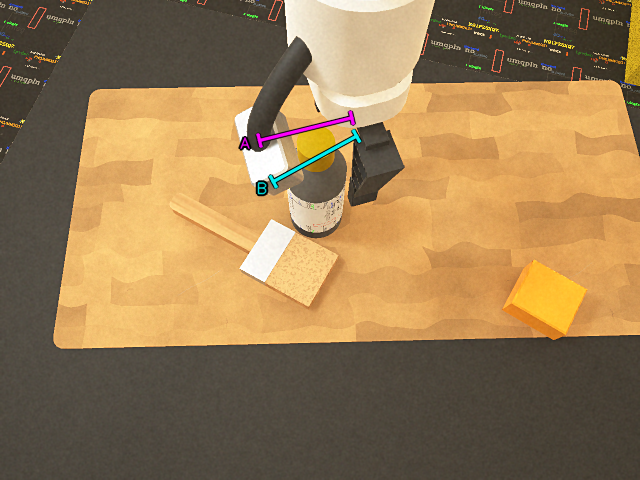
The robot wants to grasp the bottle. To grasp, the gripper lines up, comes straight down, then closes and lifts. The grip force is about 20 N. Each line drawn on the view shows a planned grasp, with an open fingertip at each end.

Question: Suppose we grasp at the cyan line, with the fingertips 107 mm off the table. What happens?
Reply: It's held firmly, and lifts cleanly.
